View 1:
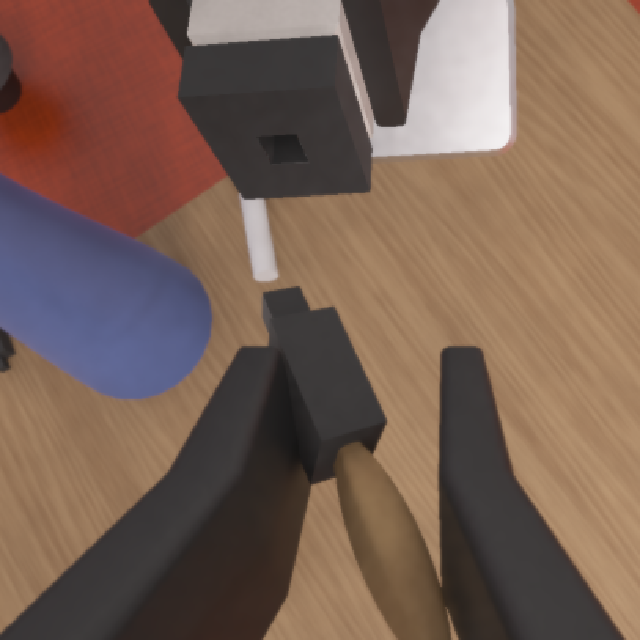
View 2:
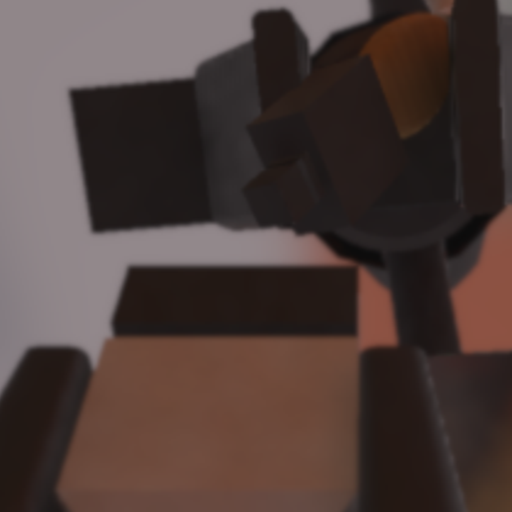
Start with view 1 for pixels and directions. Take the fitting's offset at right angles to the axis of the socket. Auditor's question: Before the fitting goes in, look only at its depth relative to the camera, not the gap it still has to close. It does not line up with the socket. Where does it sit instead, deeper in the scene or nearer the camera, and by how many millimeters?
Deeper in the scene, 2.4 mm

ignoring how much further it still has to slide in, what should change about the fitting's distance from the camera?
make it closer

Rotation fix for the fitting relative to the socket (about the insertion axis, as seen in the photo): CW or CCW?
CCW

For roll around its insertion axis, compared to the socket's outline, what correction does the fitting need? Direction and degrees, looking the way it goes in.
Counterclockwise 24°

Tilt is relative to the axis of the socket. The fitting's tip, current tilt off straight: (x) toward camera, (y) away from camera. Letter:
y

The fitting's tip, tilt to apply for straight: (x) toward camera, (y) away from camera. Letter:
x

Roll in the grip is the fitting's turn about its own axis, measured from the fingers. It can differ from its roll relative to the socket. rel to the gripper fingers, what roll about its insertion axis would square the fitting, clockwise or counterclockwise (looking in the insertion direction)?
counterclockwise

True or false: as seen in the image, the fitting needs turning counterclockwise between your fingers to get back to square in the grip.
True

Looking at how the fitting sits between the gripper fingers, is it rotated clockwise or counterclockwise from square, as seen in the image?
Clockwise

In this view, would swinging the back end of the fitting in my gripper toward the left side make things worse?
No

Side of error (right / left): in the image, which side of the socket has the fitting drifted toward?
Right
